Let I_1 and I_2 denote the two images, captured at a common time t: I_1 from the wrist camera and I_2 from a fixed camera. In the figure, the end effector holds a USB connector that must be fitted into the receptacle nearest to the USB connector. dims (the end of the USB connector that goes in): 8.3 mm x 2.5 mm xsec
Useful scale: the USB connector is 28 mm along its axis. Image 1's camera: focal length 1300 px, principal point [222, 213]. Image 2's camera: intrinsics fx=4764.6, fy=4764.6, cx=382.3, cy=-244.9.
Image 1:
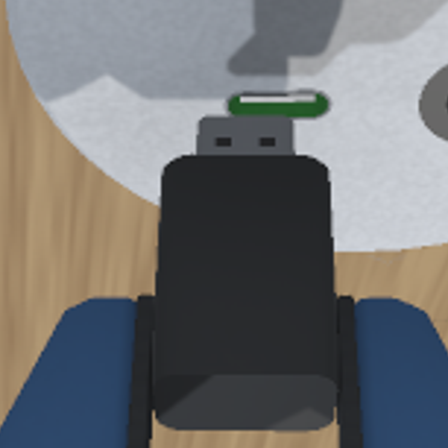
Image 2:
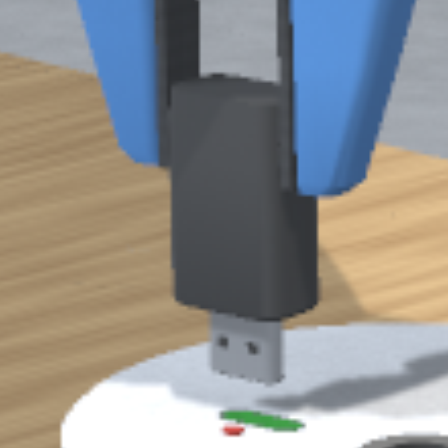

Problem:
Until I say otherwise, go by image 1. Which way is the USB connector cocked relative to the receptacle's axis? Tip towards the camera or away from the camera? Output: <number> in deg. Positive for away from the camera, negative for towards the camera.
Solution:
0
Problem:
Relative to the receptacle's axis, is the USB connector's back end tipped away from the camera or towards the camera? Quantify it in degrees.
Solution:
0 degrees
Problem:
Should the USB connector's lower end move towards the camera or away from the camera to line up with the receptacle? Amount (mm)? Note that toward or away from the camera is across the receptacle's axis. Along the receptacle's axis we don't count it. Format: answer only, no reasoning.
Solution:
Away, 1.4 mm
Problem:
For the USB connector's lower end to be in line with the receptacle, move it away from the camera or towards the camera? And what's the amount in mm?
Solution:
Away, 1.4 mm
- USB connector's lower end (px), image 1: [245, 123]
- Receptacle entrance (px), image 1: [278, 105]
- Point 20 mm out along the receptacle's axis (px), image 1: [281, 287]
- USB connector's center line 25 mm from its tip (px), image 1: [244, 369]
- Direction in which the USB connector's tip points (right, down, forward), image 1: [0.01, -0.77, 0.64]
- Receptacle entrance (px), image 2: [261, 420]
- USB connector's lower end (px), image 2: [247, 375]
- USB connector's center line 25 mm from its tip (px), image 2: [242, 119]
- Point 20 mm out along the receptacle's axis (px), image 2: [257, 214]
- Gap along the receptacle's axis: 3.5 mm
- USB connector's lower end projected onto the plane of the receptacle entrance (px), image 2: [247, 411]
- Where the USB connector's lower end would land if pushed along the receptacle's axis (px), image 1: [245, 94]
